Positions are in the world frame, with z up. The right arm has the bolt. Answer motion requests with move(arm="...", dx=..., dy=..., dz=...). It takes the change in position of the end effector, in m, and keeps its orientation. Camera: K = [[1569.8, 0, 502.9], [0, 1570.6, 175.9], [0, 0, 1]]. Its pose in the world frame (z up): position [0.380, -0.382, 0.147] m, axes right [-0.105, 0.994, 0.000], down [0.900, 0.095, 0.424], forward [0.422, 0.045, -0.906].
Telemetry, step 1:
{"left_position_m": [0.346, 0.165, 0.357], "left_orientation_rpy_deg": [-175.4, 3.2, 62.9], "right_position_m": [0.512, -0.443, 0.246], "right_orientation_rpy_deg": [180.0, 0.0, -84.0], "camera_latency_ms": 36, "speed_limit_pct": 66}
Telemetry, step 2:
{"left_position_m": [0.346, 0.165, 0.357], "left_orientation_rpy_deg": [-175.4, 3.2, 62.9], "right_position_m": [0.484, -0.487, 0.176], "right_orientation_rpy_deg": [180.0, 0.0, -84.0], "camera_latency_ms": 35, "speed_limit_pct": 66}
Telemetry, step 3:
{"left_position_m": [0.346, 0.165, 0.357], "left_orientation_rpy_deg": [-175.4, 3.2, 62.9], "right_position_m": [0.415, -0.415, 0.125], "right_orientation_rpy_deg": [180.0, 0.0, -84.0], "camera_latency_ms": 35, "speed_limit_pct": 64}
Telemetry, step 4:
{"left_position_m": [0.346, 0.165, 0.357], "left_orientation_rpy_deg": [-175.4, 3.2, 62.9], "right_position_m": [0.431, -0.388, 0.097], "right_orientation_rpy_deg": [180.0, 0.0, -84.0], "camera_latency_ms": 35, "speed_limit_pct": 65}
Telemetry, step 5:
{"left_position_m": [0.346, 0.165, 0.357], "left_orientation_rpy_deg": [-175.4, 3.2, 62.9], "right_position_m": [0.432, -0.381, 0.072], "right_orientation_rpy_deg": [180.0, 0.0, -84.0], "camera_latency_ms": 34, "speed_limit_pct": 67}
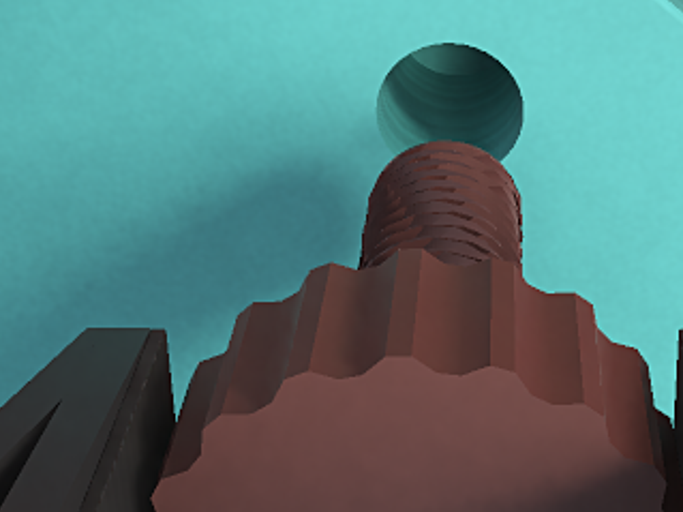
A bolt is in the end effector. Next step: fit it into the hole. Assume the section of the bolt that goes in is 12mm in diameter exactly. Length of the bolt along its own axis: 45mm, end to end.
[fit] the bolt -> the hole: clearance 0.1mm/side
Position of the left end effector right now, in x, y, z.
[0.346, 0.165, 0.357]
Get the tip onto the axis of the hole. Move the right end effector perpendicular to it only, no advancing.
move(arm="right", dx=-0.003, dy=0.000, dz=0.000)
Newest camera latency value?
34 ms
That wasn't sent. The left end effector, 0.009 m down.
move(arm="left", dx=0.000, dy=0.000, dz=-0.009)
